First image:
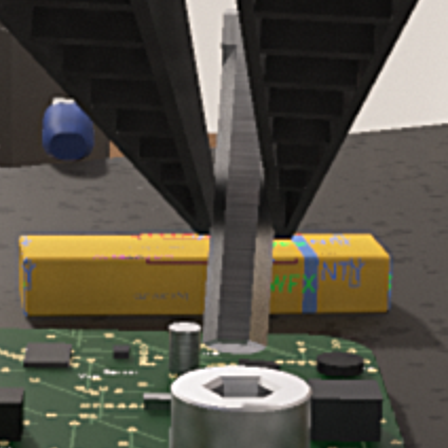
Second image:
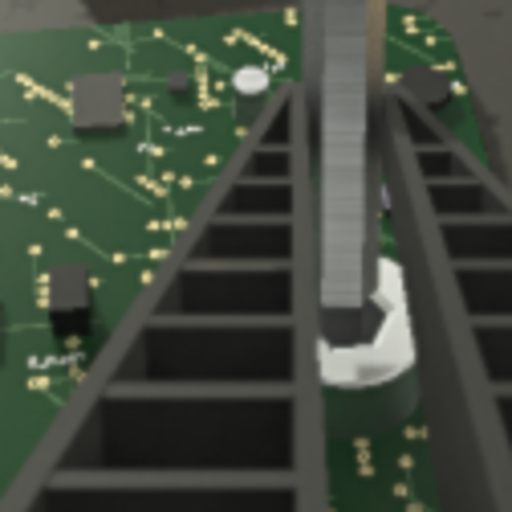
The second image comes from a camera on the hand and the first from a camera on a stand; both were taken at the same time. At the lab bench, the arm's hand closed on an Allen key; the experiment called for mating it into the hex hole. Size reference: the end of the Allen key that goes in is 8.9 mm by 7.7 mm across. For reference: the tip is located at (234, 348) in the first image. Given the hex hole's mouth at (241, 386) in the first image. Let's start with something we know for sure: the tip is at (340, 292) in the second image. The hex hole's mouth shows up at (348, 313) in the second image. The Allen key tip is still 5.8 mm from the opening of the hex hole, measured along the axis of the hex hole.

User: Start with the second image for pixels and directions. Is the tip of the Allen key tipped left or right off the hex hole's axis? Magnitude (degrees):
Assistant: right, 1 deg
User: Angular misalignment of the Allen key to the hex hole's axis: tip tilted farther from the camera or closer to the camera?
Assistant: closer
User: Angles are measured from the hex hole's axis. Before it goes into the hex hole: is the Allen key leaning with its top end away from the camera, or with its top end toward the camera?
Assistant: away
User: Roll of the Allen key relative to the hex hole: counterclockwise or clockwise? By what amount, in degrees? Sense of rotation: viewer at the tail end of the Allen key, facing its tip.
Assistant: clockwise, 6 deg
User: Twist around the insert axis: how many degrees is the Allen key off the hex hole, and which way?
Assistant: 6°, clockwise
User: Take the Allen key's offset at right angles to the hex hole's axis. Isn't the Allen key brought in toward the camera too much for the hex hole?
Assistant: Yes
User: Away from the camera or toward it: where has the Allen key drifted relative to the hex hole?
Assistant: Toward it
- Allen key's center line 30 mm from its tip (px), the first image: (248, 138)
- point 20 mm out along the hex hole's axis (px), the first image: (246, 246)
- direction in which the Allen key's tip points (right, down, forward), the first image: [-0.06, 0.98, -0.18]
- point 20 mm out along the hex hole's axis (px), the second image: (353, 202)
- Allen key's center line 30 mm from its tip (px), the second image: (343, 39)
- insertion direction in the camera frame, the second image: [0.00, 0.72, 0.70]
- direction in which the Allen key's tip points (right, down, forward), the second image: [0.00, 0.96, 0.29]
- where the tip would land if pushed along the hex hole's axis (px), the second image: (339, 323)
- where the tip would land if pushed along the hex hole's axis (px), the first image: (232, 389)
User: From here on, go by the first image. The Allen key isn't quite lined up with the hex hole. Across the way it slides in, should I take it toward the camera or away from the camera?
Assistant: away
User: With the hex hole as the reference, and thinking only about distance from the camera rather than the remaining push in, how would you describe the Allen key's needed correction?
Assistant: Further from the camera
